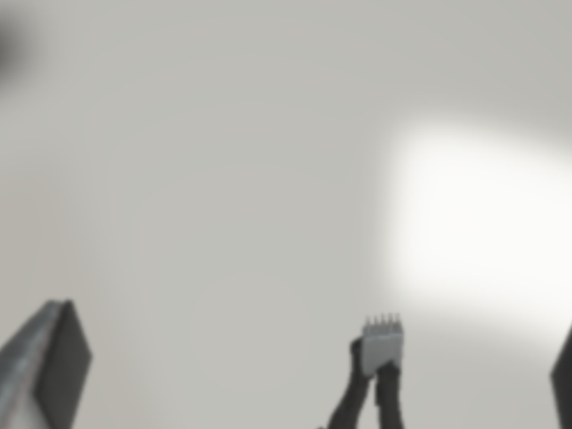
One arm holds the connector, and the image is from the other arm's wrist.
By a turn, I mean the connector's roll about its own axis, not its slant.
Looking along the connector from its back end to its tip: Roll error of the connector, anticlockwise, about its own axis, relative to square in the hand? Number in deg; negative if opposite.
29.6
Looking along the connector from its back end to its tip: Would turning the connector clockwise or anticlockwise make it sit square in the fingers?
Clockwise
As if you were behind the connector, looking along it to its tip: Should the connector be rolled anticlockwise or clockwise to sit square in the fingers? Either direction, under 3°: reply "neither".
Clockwise
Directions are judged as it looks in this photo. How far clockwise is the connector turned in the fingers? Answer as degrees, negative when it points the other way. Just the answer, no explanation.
29.6
